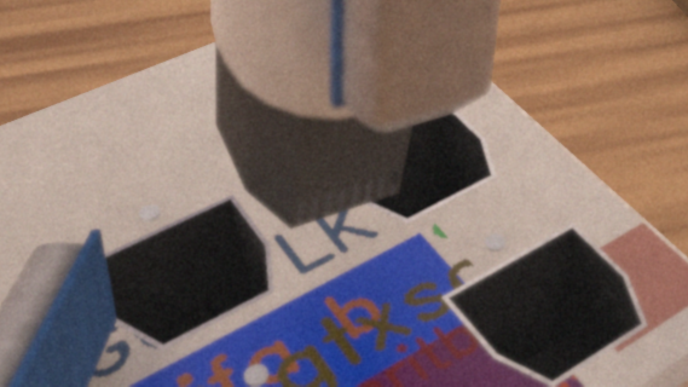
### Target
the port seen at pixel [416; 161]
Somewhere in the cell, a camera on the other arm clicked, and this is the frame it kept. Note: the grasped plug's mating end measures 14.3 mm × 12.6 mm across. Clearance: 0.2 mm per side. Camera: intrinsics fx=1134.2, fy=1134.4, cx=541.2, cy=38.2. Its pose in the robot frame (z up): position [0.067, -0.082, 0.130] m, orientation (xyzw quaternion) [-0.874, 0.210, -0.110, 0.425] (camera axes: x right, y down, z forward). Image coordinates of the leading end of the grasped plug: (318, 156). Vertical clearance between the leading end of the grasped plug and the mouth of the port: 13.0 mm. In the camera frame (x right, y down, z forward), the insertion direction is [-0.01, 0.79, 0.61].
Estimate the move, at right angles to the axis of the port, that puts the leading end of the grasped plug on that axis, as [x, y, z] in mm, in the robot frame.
[12.2, 8.3, 0.0]

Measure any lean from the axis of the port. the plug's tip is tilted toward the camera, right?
no

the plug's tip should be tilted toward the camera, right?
yes

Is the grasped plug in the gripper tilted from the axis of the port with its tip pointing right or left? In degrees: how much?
Left, 9°

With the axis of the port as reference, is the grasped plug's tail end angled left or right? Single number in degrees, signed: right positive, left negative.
9

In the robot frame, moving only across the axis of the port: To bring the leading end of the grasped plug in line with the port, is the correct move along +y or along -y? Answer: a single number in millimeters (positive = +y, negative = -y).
8

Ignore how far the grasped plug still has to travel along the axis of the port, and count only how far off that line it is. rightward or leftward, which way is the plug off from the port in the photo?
leftward

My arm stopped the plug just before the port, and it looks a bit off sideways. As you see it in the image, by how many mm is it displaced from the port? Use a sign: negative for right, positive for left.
+9 mm

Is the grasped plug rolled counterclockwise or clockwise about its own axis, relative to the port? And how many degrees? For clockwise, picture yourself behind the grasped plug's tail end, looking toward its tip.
Clockwise, 7°

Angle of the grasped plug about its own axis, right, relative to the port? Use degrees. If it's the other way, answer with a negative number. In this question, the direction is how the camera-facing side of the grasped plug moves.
-7

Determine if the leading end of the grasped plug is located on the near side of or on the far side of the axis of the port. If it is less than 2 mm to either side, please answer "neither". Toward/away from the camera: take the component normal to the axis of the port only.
Near side

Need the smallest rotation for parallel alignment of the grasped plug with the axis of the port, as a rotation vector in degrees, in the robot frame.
[-13, -6, 0]

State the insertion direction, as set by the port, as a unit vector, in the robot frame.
[0.00, 0.00, -1.00]
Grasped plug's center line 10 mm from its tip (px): (325, 86)
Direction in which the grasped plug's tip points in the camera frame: [-0.21, 0.66, 0.72]
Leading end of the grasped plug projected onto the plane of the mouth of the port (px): (332, 254)
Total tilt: 14°
